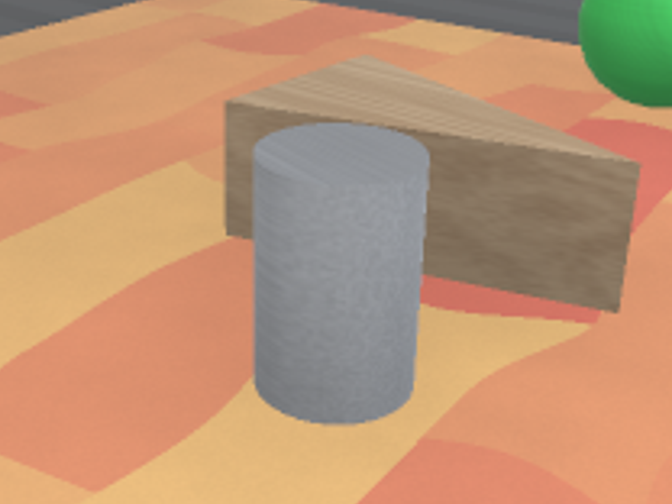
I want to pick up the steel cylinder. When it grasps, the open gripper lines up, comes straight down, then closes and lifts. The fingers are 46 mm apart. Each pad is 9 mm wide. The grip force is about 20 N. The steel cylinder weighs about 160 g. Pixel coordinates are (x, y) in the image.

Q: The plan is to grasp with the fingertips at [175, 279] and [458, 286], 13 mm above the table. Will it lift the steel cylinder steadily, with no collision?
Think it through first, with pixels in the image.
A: Way in: clear.
The fingers overlap it by 26 mm from their tips.
Width at the pads: 25 mm
Once gripped, the pads press on it head-on.
Weight: about 160 g
Center of mass: [337, 269], 8 mm horizontally from the middle of where it's gripped
The pads can hold that.
Answer: Yes.
